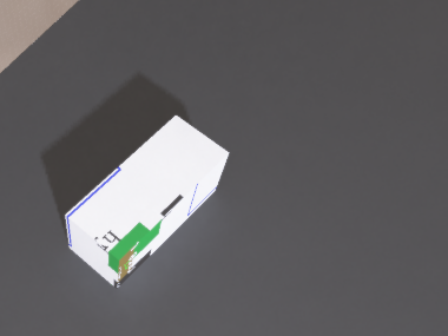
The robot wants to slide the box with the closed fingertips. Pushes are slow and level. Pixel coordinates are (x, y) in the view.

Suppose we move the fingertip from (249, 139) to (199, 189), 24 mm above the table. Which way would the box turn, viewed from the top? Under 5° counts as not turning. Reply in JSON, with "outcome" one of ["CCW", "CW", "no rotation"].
{"outcome": "CW"}
